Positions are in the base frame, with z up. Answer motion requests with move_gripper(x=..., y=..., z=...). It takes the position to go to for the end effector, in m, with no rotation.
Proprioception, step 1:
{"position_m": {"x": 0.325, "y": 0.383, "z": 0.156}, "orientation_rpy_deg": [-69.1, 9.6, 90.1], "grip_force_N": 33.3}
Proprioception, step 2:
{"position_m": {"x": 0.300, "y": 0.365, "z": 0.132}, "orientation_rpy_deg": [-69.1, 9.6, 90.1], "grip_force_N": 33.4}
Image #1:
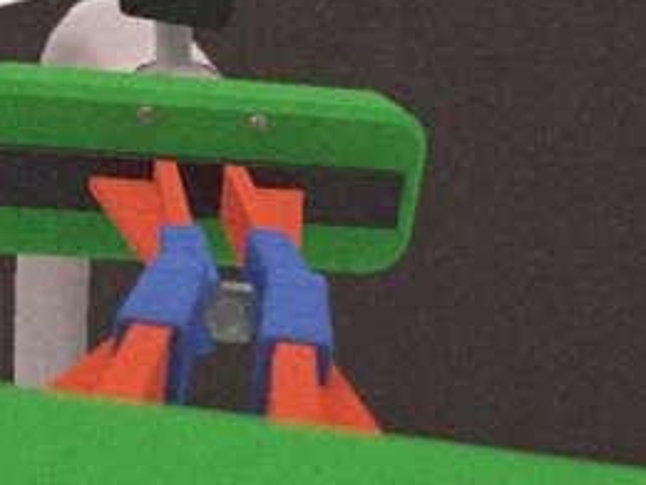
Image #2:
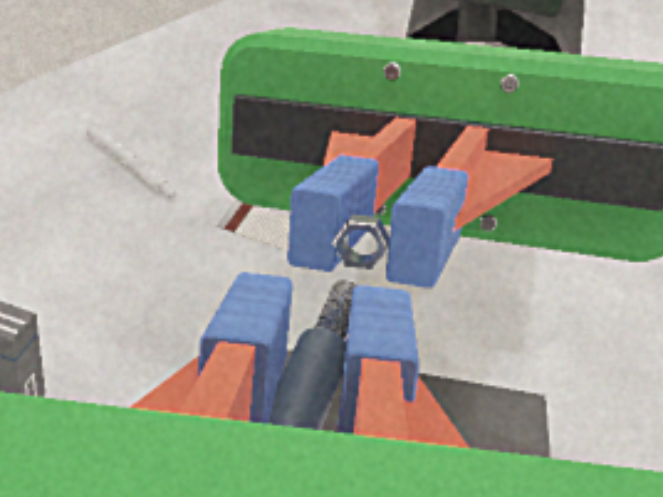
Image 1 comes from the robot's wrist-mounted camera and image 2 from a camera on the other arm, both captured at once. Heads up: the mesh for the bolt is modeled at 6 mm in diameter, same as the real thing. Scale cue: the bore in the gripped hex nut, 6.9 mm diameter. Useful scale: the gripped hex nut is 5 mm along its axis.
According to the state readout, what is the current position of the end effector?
{"x": 0.300, "y": 0.365, "z": 0.132}

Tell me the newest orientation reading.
[-69.1, 9.6, 90.1]

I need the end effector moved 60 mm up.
move_gripper(x=0.300, y=0.365, z=0.192)
